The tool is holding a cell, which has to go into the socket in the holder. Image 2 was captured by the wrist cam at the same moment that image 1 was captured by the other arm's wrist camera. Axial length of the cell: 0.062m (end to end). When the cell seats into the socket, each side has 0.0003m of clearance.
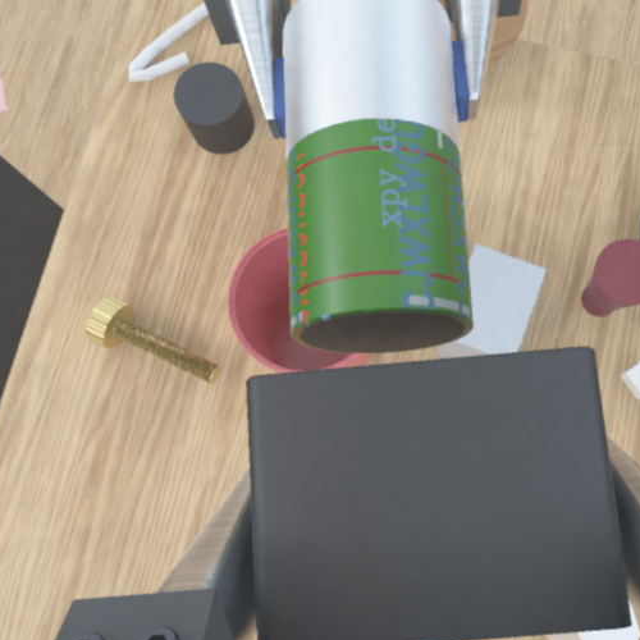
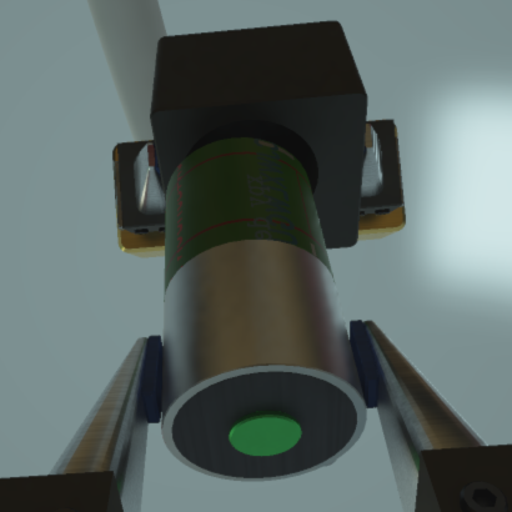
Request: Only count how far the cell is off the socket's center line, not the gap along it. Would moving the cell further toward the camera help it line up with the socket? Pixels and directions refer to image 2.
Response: No

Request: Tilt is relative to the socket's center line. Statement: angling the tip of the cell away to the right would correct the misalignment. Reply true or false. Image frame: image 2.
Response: true

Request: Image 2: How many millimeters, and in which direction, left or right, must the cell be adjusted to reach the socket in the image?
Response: 3.0 mm, right
